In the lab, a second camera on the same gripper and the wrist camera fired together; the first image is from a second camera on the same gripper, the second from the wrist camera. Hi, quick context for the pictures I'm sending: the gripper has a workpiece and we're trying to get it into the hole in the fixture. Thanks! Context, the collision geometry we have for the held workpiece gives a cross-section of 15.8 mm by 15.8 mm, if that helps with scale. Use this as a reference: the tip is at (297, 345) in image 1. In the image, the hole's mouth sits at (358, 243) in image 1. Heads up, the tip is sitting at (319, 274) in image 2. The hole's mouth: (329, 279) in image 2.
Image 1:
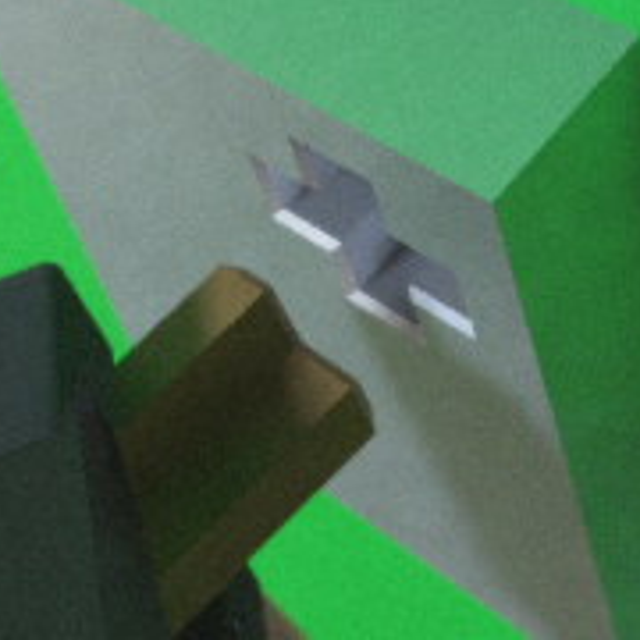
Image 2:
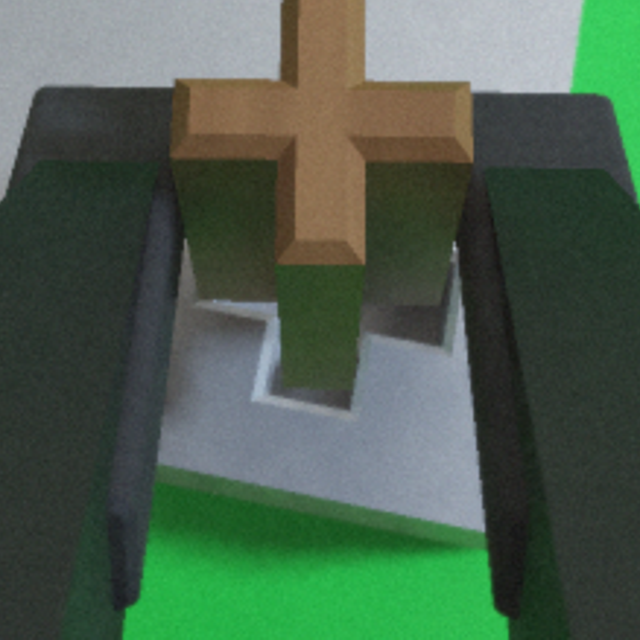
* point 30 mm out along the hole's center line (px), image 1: (56, 574)
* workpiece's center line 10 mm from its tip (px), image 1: (189, 450)
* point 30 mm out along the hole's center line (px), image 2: (337, 166)
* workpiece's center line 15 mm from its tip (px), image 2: (320, 197)
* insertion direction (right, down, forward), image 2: [0.02, 0.39, 0.92]
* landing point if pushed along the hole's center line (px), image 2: (318, 299)
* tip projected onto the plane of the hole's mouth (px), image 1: (376, 257)

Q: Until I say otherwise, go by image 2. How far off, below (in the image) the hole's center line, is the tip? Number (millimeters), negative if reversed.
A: 1.4

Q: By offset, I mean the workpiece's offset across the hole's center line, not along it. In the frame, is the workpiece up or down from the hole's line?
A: It's down from the line in the frame.

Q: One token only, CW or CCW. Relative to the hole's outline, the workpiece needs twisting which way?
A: CW

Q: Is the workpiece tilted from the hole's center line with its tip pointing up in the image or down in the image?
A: down

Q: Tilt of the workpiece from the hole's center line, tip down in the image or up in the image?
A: down

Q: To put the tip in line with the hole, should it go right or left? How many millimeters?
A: 0.8 mm right

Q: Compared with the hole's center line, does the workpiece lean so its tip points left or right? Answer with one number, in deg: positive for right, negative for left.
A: 0.3
